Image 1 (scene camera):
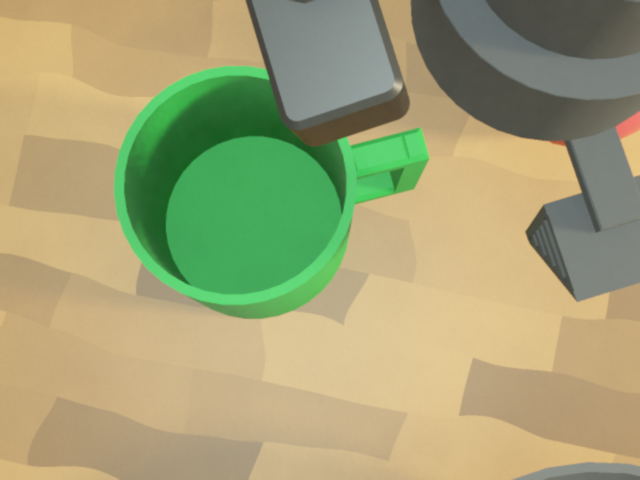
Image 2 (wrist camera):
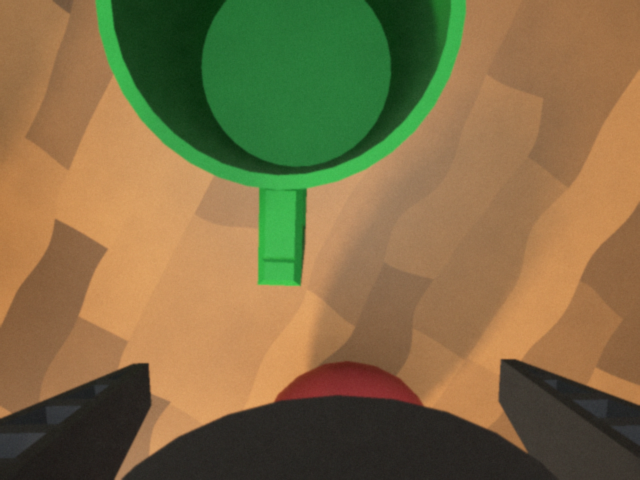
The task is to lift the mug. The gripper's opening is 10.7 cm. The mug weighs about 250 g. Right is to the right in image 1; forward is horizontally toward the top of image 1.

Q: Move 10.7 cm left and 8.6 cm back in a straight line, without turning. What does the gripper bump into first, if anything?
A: The mug
